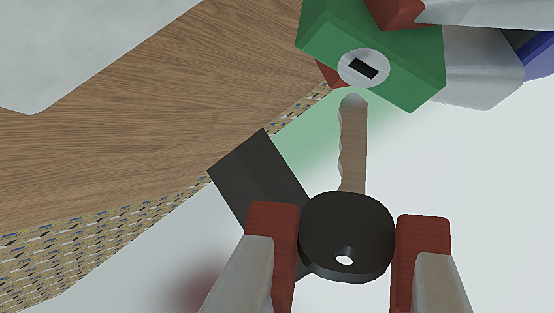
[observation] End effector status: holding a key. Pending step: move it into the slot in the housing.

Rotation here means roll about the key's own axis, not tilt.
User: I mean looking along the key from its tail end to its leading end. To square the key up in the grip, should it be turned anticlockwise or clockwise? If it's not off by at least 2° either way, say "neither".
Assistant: Anticlockwise
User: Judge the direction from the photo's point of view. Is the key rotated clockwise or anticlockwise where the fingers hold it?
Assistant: Clockwise
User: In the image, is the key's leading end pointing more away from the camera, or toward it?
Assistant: Away
